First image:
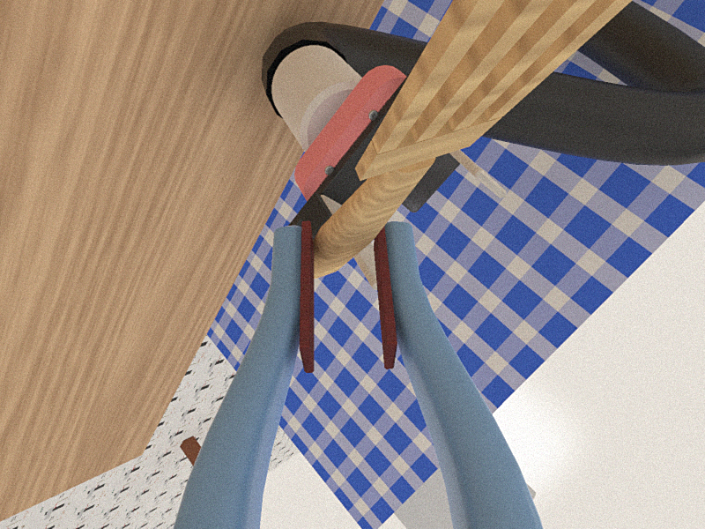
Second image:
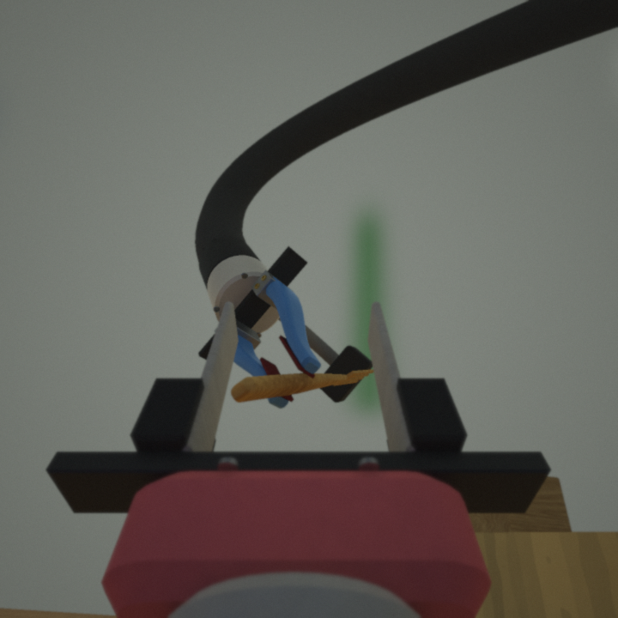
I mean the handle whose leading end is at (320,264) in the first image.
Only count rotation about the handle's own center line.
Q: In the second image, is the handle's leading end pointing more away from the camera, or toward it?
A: Toward

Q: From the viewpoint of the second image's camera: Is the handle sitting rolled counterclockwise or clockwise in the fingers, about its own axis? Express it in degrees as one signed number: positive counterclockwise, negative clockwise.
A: -18

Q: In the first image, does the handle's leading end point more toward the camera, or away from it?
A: Away

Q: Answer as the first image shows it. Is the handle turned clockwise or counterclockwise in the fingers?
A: Counterclockwise

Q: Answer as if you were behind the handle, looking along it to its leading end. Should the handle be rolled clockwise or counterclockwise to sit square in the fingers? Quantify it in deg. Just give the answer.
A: Clockwise, 18 degrees

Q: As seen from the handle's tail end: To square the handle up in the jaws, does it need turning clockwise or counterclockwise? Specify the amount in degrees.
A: Clockwise, 18 degrees
